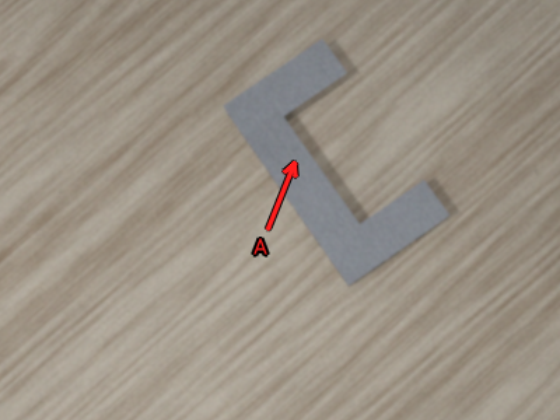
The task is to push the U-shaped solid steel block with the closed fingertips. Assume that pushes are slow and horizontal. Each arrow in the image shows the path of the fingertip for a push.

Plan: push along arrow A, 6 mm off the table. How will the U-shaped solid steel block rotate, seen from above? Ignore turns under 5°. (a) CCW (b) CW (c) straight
b
